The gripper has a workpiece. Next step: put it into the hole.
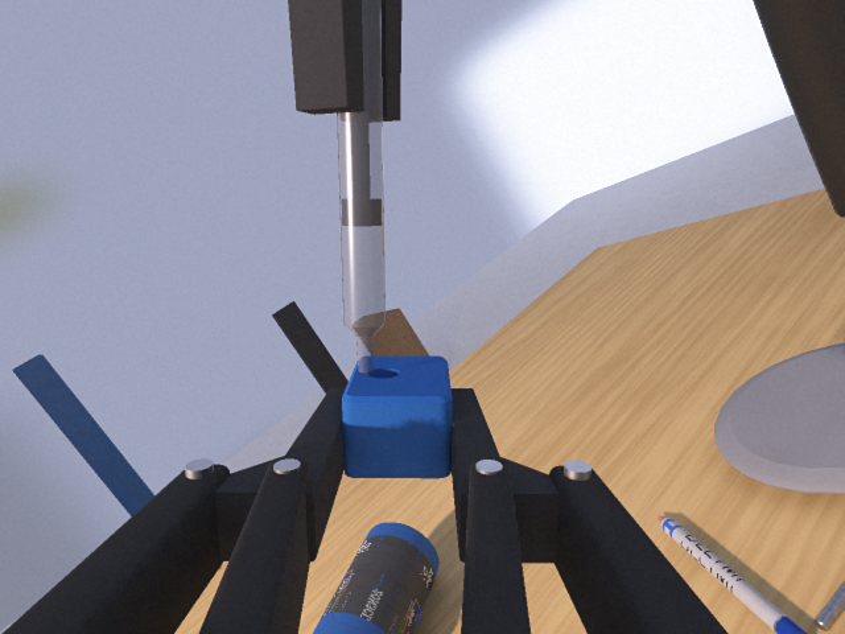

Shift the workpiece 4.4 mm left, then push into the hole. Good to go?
Not yet. That move goes the wrong way. Move the workpiece 4.4 mm right. Then guide it straight in.
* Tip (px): (365, 370)
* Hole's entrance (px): (383, 373)
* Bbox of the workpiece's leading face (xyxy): [358, 368, 372, 373]
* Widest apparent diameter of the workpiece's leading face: 14 px
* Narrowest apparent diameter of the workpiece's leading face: 4 px
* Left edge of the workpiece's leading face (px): (358, 371)
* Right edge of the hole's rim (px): (399, 372)
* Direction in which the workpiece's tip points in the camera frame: [0.00, 0.98, 0.22]
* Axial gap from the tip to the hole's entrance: 0.8 mm
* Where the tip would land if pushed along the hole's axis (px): (365, 374)
